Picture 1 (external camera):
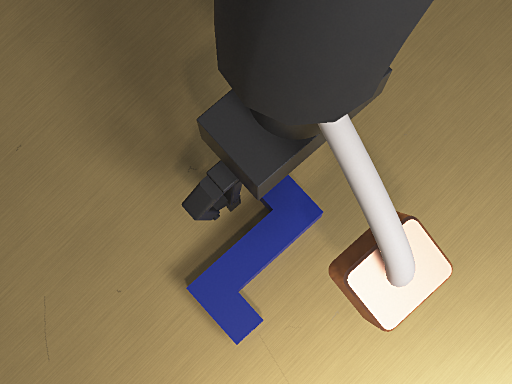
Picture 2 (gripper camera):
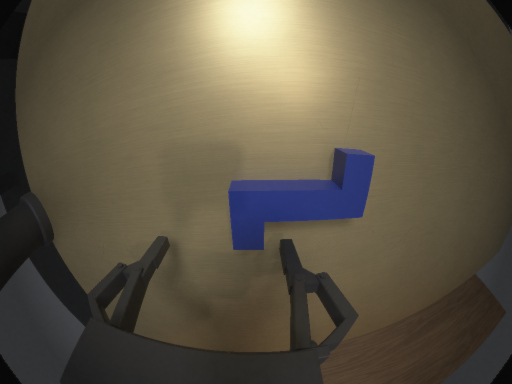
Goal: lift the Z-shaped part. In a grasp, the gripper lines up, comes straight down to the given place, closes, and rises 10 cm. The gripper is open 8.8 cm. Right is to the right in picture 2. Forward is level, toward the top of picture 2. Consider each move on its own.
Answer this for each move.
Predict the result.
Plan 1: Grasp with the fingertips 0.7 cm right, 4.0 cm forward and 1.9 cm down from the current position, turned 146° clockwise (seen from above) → A finger hits the table on the way in.
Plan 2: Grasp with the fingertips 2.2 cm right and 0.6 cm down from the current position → It's held firmly, and lifts cleanly.
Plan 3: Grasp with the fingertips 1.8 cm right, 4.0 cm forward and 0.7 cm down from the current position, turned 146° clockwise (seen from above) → It slips out as the fingers close.
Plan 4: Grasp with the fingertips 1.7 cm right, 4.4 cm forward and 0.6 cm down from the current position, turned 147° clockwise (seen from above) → It slips out as the fingers close.
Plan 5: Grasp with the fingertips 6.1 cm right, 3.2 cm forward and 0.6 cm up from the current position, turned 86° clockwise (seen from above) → The fingers miss it, and close on air.
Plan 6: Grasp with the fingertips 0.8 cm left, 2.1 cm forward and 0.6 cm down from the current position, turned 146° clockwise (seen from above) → A finger hits the Z-shaped part on the way in.
